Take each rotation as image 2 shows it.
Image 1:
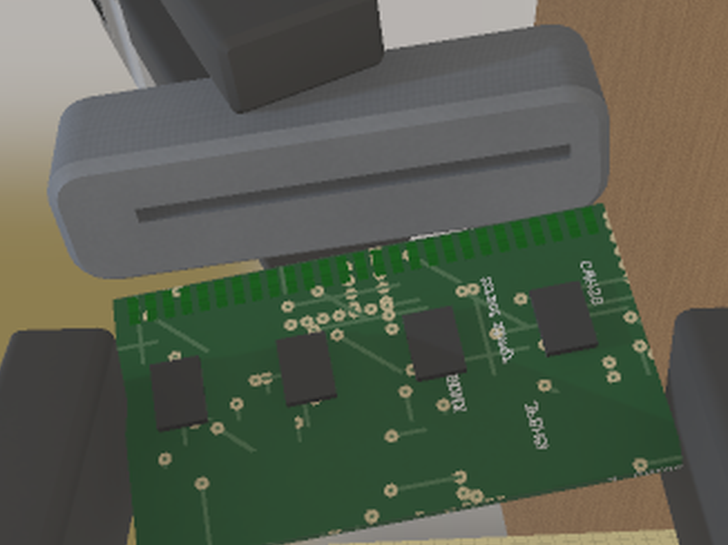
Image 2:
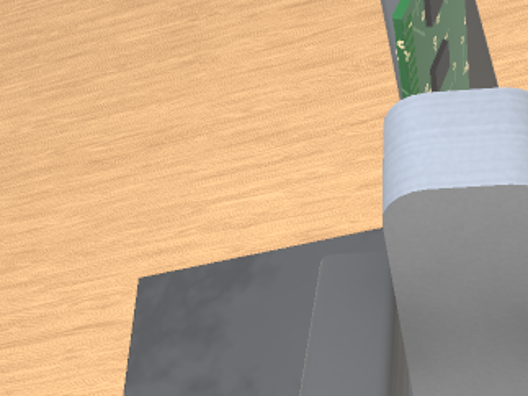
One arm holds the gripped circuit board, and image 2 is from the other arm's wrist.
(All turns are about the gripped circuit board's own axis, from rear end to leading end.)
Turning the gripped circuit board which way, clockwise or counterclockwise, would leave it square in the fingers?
counterclockwise
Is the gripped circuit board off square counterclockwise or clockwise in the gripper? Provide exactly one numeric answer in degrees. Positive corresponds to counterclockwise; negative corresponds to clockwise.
-3
